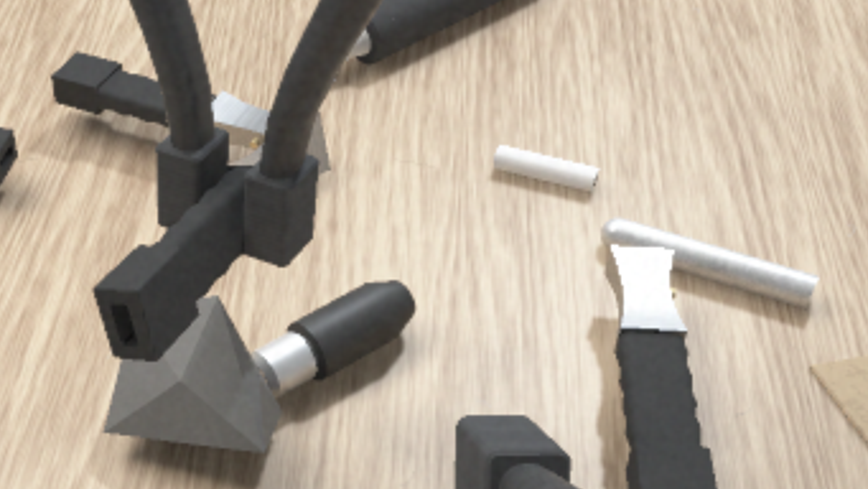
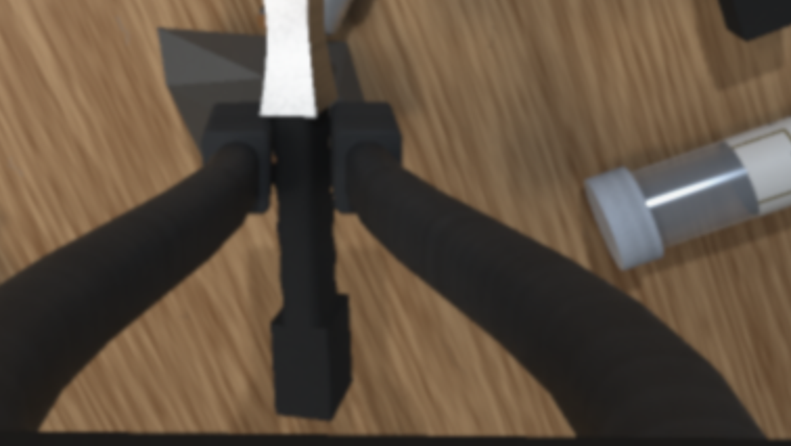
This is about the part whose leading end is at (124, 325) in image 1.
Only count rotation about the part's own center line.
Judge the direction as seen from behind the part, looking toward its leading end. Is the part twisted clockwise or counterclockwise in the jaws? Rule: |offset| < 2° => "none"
clockwise
